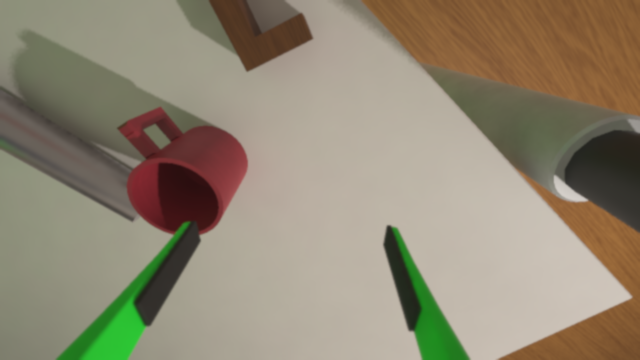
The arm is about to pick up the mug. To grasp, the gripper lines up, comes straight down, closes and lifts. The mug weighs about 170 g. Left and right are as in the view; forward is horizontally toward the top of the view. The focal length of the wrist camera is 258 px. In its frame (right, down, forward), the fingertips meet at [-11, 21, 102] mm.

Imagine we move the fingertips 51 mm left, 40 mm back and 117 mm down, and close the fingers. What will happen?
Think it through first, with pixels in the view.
Open fingertips: [207, 177] and [291, 179]
Their height above the table: 44 mm
Way in: clear.
The fingers overlap it by 32 mm from their tips.
Width at the pads: 4 mm
Once gripped, the pads press on it head-on.
Weight: about 170 g
Center of mass: [195, 169], 37 mm horizontally from the middle of where it's gripped
The pads can hold that.
Answer: It's held firmly, and lifts cleanly.

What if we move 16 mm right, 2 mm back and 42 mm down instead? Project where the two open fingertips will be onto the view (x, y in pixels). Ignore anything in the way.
[261, 182] and [396, 185]

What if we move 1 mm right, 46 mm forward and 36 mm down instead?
[211, 93] and [381, 97]

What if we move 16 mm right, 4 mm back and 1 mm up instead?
[241, 240] and [425, 244]

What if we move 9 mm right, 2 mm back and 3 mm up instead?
[221, 239] and [409, 243]
